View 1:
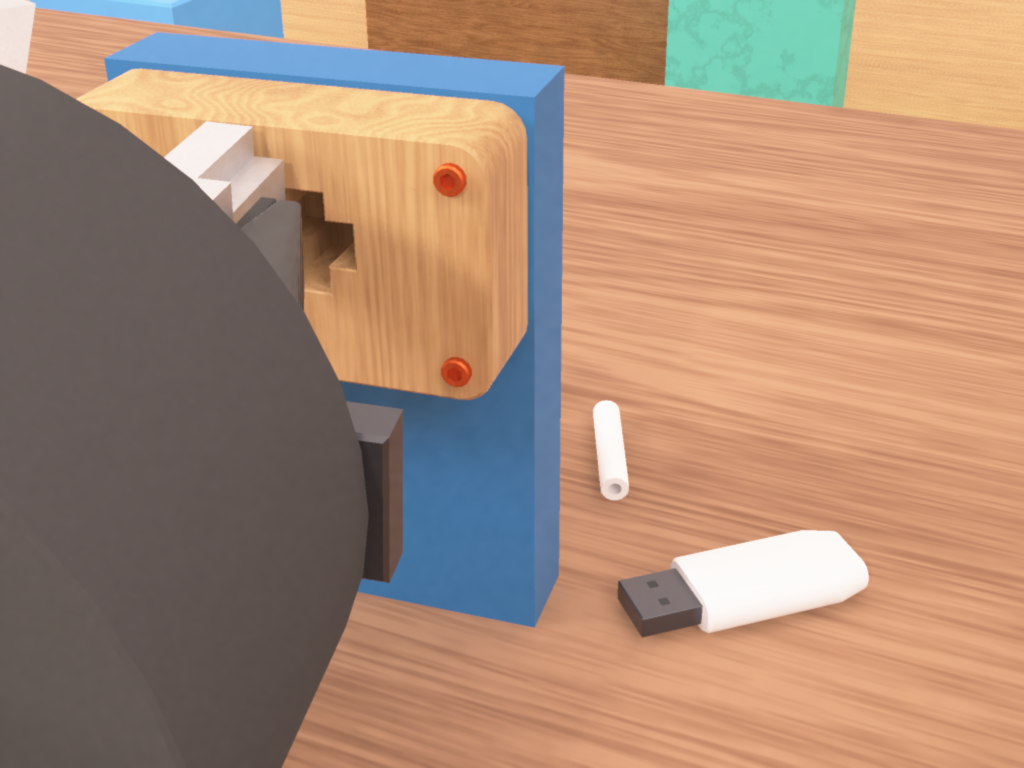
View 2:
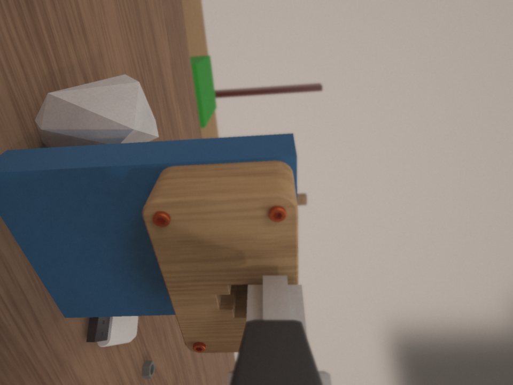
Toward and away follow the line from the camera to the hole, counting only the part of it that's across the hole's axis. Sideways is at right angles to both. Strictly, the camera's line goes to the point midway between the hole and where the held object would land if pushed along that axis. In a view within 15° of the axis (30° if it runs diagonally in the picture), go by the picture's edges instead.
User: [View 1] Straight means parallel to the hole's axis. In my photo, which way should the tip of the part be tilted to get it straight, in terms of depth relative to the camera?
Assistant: Toward the camera

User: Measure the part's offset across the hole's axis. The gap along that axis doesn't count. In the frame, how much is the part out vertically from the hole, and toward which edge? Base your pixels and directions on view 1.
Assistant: 13.8 mm, toward the top edge

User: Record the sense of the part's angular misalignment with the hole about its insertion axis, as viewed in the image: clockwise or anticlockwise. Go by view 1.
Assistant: clockwise

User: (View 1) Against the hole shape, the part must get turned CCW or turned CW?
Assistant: CCW

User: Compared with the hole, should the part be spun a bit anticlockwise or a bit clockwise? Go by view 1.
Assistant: anticlockwise

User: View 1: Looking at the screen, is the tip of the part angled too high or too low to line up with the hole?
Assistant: Too high

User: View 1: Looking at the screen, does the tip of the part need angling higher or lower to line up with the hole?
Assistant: Lower
